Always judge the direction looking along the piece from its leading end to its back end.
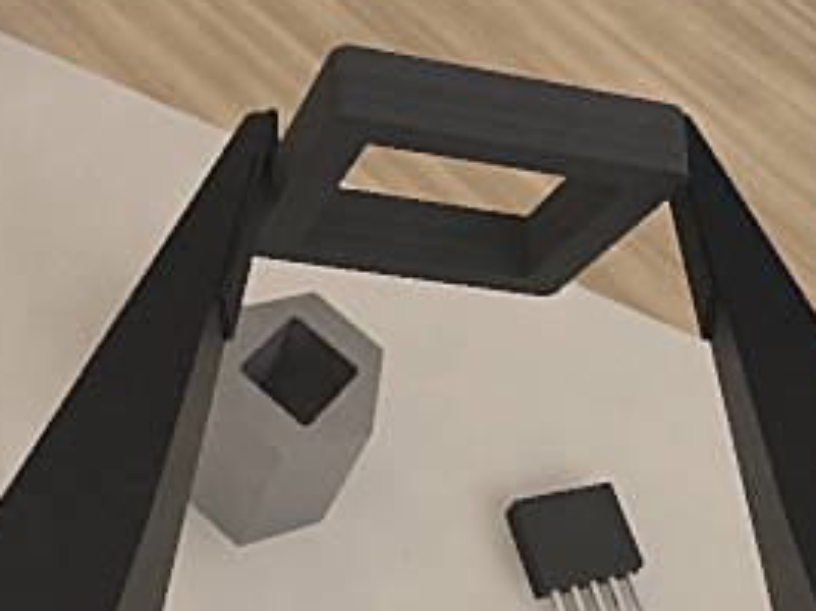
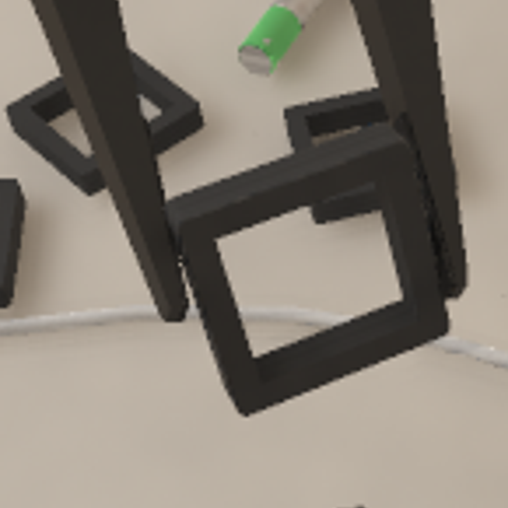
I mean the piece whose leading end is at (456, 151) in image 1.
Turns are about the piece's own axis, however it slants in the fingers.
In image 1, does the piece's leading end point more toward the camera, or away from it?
Away
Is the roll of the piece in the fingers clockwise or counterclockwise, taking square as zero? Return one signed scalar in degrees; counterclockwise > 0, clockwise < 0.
20
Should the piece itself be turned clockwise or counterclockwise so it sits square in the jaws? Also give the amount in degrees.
20 degrees clockwise
